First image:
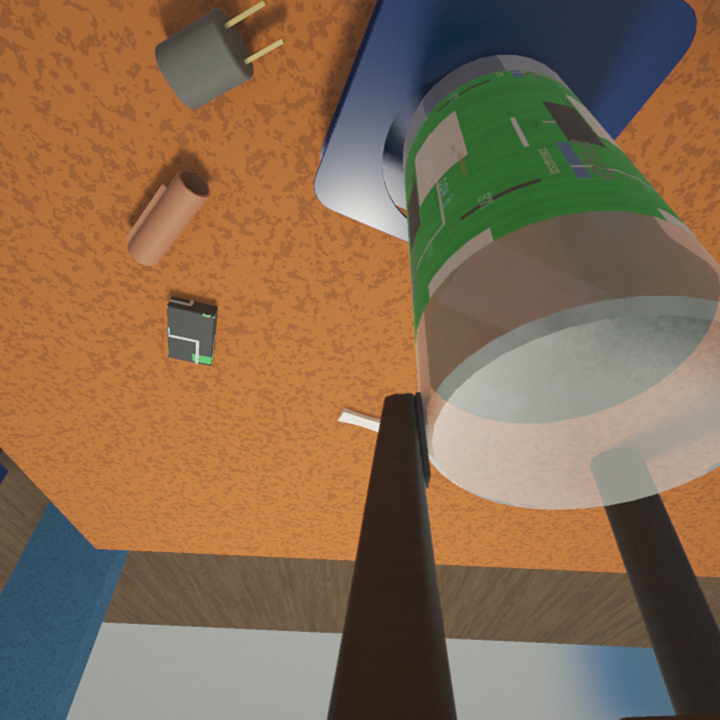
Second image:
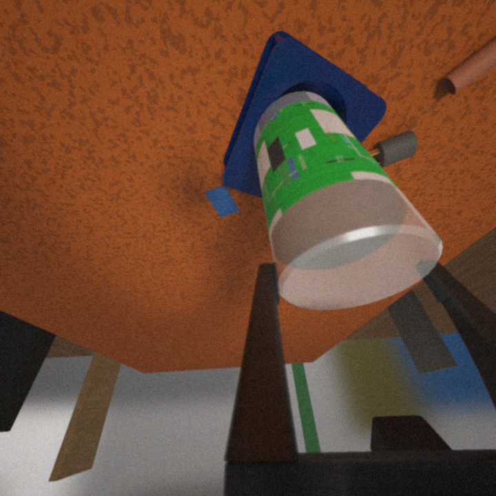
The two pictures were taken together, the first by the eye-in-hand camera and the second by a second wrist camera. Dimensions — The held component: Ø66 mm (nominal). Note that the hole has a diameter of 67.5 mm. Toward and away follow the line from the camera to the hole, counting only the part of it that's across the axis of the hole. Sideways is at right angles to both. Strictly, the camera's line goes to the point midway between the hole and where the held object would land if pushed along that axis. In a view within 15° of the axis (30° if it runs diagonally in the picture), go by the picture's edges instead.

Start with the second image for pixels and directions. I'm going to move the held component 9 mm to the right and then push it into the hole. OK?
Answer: Yes. It's already straight, so go ahead.
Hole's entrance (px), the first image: (466, 162)
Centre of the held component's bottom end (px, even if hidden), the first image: (487, 150)
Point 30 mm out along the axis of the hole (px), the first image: (476, 198)
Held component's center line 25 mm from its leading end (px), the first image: (497, 179)
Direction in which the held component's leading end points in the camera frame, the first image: [0.04, -0.72, 0.69]
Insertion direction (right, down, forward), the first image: [0.04, -0.72, 0.69]
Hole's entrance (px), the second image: (303, 131)
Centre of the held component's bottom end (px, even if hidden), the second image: (293, 138)
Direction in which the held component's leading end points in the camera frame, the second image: [-0.06, -0.78, 0.62]
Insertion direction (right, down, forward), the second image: [-0.06, -0.78, 0.62]
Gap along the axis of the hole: 0 mm
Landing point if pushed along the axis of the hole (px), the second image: (293, 138)
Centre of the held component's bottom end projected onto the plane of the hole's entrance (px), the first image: (487, 150)
